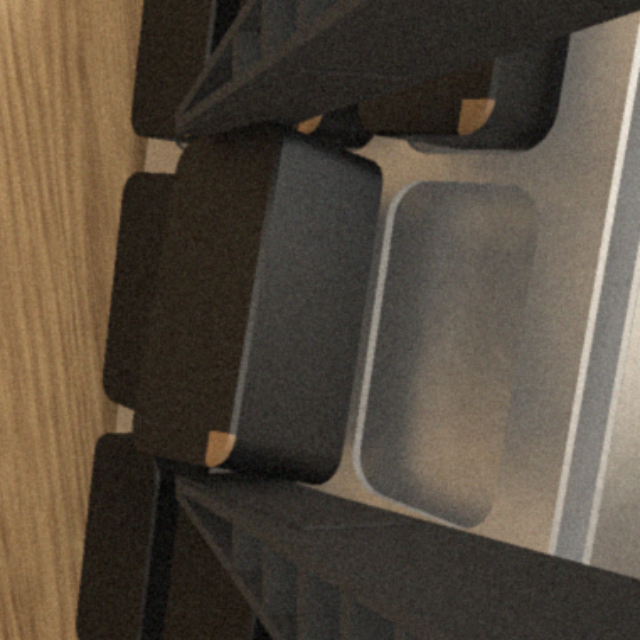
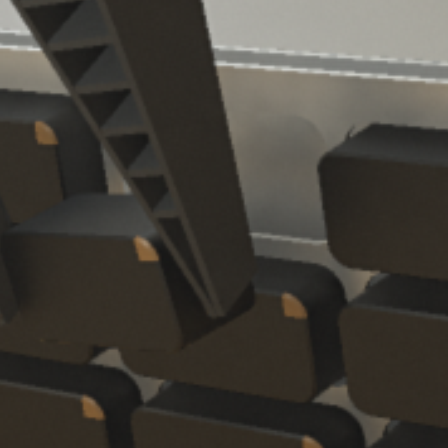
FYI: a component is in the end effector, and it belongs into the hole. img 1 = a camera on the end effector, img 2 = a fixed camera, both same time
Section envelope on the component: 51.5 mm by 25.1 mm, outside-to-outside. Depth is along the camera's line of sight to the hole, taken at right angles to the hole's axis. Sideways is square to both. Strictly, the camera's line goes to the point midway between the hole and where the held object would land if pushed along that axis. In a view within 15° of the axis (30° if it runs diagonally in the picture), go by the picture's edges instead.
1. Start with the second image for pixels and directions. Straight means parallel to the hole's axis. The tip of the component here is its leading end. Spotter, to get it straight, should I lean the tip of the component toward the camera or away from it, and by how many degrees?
Away from the camera, 10°
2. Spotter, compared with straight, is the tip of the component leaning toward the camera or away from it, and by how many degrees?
Toward the camera, 10°
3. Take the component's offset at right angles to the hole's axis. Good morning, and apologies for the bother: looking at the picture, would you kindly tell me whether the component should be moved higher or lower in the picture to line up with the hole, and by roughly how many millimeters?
Higher, by 7 mm
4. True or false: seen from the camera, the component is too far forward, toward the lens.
False
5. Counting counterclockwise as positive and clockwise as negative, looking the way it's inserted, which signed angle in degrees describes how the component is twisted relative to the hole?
9°
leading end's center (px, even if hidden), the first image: (305, 320)
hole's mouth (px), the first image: (437, 350)
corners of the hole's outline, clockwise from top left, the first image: (392, 178), (545, 185), (487, 541), (348, 485)
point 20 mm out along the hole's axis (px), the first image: (349, 348)
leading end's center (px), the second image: (162, 249)
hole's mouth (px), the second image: (221, 171)
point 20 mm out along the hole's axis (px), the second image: (165, 206)
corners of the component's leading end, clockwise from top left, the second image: (70, 194), (227, 198), (260, 308), (102, 296)
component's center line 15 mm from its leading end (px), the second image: (109, 278)
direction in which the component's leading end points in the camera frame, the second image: [0.77, -0.40, 0.50]
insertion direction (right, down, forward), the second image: [0.66, -0.38, 0.64]
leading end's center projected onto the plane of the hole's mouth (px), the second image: (217, 214)
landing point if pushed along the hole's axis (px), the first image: (390, 322)
